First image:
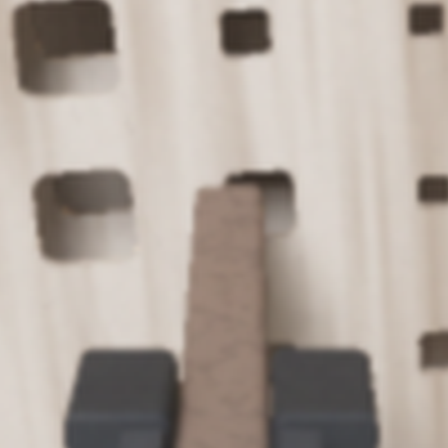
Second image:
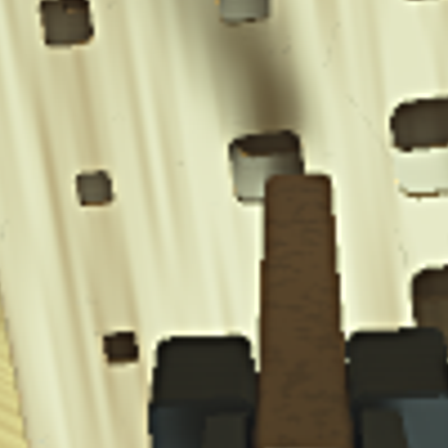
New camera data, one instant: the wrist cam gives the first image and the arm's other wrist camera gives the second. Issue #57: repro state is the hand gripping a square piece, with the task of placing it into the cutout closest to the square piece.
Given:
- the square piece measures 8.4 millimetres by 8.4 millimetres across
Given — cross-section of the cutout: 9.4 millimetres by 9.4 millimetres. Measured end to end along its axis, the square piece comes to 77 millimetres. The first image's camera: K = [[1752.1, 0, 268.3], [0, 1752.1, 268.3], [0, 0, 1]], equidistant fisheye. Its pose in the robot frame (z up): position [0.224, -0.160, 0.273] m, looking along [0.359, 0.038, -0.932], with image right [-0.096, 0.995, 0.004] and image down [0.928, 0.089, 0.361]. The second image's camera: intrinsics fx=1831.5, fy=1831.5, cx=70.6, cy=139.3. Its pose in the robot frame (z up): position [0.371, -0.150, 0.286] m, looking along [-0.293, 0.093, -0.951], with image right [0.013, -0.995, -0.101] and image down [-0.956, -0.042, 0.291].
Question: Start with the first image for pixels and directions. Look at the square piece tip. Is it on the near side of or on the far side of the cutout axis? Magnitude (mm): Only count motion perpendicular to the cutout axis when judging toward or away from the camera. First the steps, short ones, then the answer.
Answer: The first image: tip at (228, 217), cutout at (259, 204)
The second image: tip at (299, 206), cutout at (267, 167)
Let g be the gap along the axis, d the offset away from the first image's camera, and s the offset to the right in the first image
s ≈ -3.9 mm
In the first image it looks 1.6 mm out along the axis: 0.33 g + 0.94 d + 0.02 s = 1.6
In the second image it looks 4.8 mm out along the axis: 0.31 g - 0.95 d + 0.02 s = 4.8
Solving: g = 10.2 mm, d = -1.8 mm
So: 1.8 mm to the near side

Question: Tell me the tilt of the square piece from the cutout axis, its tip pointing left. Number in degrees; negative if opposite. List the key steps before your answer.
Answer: Tip at (228, 217)
50 mm back along its center line: (225, 395)
If it were straight, that would be at (219, 390)
The difference has a component of 5.5 px right
At about 10.32 px/mm, that's 5.5 / 10.32 = 0.5 mm
Its back end leans asin(0.5 / 50) = 1° that way, so its tip points left
So: 1

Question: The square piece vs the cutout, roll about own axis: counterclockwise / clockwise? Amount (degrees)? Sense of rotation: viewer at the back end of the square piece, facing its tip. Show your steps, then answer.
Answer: Across its tip, its midline runs from (194, 217) to (262, 217)
Matched to the cutout, that would run from (194, 220) to (262, 215)
So it's rolled about 4° clockwise
So: 4° clockwise

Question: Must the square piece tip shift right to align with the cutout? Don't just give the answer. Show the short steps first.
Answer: Tip at (228, 217), cutout at (259, 204)
Gap along the axis ≈ 10.3 mm
Pushed straight in, it lands at (230, 191)
Its miss has a component of 29.9 px left
Scale that way ≈ 7.75 px/mm
Offset = 29.9 / 7.75 = 3.9 mm
So: yes
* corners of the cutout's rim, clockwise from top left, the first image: (220, 173), (293, 167), (298, 236), (226, 241)
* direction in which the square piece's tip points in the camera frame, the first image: [-0.01, -0.37, 0.93]
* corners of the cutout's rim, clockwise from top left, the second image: (226, 137), (299, 128), (308, 197), (236, 206)
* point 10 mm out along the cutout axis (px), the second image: (267, 192)
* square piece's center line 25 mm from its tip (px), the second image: (300, 276)
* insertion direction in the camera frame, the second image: [0.10, -0.29, 0.95]
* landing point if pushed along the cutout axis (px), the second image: (297, 180)

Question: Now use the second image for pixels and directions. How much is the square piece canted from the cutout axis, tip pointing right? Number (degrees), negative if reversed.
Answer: 1

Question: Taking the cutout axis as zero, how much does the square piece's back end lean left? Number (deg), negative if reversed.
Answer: 1
